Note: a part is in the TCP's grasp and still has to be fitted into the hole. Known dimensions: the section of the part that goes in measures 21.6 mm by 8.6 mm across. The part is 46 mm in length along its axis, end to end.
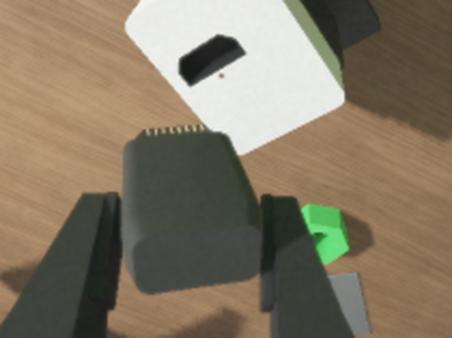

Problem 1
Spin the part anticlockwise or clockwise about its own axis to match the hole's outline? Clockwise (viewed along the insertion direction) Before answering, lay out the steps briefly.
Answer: Across its leading end, its midline runs from (131, 146) to (218, 138)
Matched to the hole, that would run from (141, 167) to (209, 116)
So it's rolled about 36° clockwise
=> anticlockwise

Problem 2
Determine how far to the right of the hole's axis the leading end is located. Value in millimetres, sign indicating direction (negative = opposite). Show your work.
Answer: Leading end at (175, 142), hole at (208, 59)
Gap along the axis ≈ 45.2 mm
Pushed straight in, it lands at (203, 58)
Its miss has a component of 4.8 px to the left
Scale that way ≈ 3.11 px/mm
Offset = 4.8 / 3.11 = 1.5 mm
=> -1.5

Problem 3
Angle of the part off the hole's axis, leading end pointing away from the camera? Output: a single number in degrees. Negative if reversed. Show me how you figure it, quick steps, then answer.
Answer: Leading end at (175, 142)
30 mm back along its center line: (188, 207)
If it were straight, that would be at (145, 232)
The difference has a component of 28.7 px nearer to the camera
At about 3.56 px/mm, that's 28.7 / 3.56 = 8.1 mm
Its tail end leans asin(8.1 / 30) = 16° that way, so its leading end points further from the camera
=> 16
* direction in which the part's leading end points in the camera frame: [-0.20, -0.38, 0.90]
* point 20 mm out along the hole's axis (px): (198, 90)
